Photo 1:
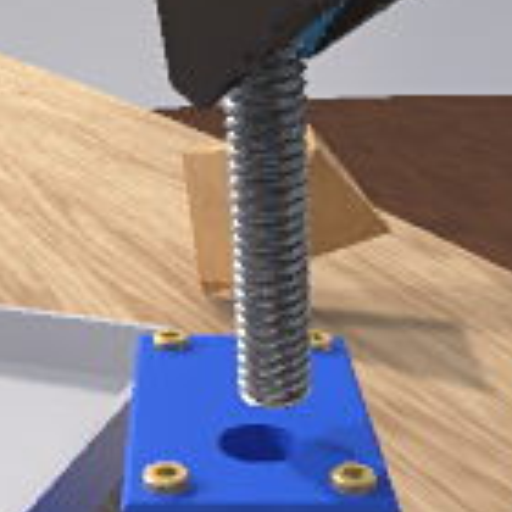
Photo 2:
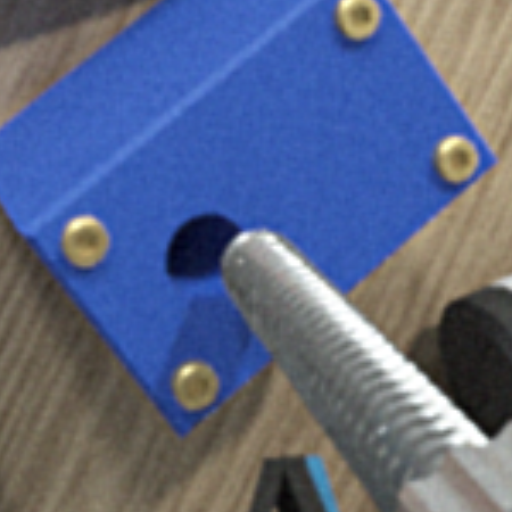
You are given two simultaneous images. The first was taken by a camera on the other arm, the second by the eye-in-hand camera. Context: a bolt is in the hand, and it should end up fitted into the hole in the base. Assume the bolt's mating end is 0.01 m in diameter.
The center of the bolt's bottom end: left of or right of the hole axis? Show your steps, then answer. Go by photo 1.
Tip at (275, 392), hole at (258, 443)
Gap along the axis ≈ 5.9 mm
Pushed straight in, it lands at (273, 430)
Its miss has a component of 14.3 px right
Scale that way ≈ 7.32 px/mm
Offset = 14.3 / 7.32 = 2.0 mm
Answer: right
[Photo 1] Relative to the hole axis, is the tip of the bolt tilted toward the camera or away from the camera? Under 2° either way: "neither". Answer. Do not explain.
away
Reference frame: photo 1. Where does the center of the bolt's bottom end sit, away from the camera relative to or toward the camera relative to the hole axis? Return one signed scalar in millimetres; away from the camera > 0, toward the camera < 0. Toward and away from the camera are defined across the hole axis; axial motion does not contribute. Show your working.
Photo 1: tip at (275, 392), hole at (258, 443)
Photo 2: tip at (260, 268), hole at (207, 257)
Let g be the gap along the axis, d the offset away from photo 1's camera, and s the offset to the right in photo 1
s ≈ 2.0 mm
In photo 1 it looks 7.0 mm out along the axis: 0.88 g + 0.47 d = 7.0
In photo 2 it looks -3.1 mm across the axis (down is positive): -0.96 d + 0.28 s = -3.1
Solving: g = 5.9 mm, d = 3.8 mm
Answer: 3.8
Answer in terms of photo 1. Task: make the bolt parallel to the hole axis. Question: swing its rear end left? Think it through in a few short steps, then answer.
Tip at (275, 392)
30 mm back along its center line: (268, 185)
If it were straight, that would be at (285, 176)
The difference has a component of 16.8 px left
At about 8.15 px/mm, that's 16.8 / 8.15 = 2.1 mm
Its rear end leans asin(2.1 / 30) = 4° that way, so its tip points right
Answer: no
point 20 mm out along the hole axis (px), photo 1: (264, 304)
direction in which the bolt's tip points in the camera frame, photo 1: [0.04, 0.78, 0.62]
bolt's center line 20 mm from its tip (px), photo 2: (320, 340)
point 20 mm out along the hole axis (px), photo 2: (280, 321)
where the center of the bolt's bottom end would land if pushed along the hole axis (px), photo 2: (239, 252)
